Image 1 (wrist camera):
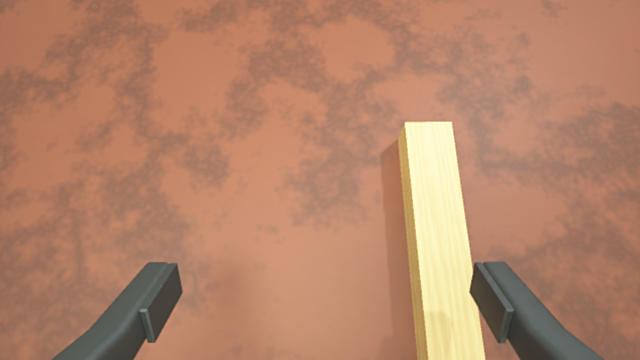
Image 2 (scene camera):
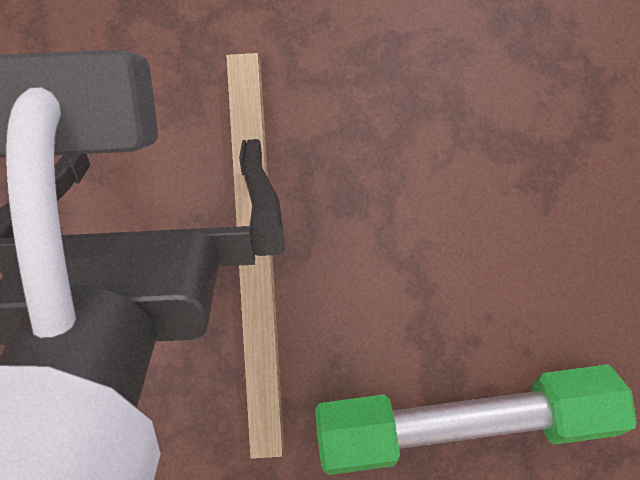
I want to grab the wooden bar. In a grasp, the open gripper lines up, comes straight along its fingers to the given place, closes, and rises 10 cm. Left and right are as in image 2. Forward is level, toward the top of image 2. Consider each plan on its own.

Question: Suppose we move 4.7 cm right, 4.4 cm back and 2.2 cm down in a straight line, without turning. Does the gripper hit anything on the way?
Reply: No

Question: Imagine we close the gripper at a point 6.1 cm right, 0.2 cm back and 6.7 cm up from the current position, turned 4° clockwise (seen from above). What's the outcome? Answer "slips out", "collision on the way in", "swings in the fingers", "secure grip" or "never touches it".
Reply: never touches it

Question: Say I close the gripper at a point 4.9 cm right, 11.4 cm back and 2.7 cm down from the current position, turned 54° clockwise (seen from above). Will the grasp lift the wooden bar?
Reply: No

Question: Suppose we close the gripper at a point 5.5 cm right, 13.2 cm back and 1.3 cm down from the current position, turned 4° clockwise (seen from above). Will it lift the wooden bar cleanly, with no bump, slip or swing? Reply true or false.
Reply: false

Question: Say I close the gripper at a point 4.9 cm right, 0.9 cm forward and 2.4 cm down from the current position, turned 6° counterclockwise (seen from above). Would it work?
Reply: Yes.

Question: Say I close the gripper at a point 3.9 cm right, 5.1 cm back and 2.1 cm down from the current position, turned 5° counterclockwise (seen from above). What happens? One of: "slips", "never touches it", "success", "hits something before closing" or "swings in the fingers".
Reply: success

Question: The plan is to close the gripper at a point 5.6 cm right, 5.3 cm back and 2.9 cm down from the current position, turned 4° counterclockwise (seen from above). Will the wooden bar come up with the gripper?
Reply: Yes.

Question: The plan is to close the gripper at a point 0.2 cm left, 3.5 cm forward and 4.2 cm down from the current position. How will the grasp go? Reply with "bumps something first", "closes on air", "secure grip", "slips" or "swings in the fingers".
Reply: bumps something first
